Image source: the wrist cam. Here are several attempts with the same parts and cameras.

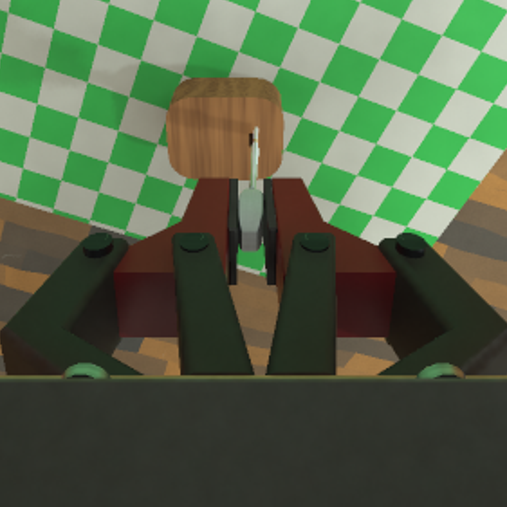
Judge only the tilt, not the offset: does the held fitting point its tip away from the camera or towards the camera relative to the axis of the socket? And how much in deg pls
towards, 1°
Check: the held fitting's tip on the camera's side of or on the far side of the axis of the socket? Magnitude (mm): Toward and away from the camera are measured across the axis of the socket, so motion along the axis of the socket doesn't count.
camera's side, 3.1 mm
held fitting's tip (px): (256, 132)
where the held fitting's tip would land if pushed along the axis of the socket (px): (256, 130)

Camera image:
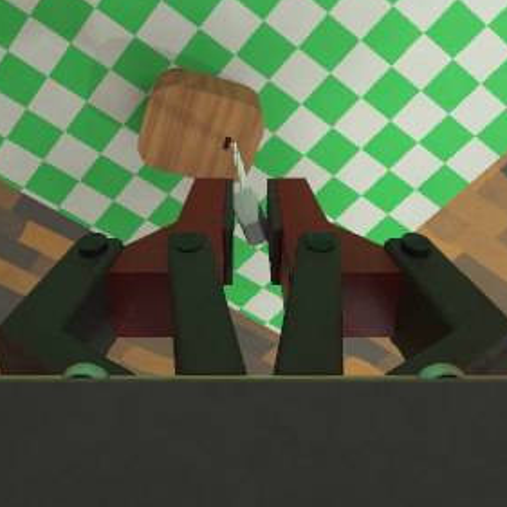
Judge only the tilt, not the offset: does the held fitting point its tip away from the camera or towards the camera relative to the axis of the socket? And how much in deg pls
away, 7°
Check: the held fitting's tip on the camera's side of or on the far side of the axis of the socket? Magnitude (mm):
far side, 1.1 mm
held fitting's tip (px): (235, 148)
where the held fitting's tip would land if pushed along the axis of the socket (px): (235, 146)

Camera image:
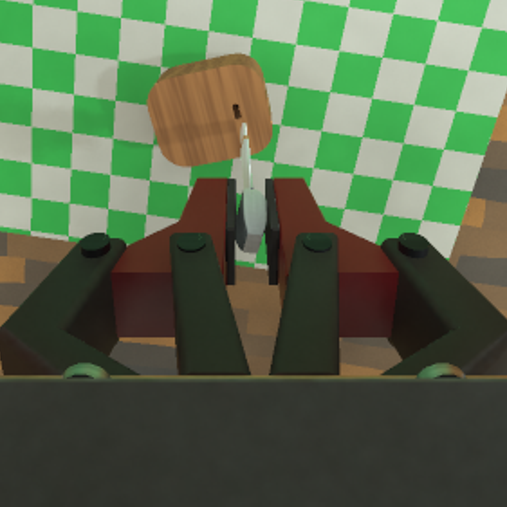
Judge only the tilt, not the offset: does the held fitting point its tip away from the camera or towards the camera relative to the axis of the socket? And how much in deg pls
towards, 11°
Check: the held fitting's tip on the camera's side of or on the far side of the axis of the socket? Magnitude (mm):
far side, 4.0 mm
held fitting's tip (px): (243, 128)
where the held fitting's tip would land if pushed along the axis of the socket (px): (243, 125)
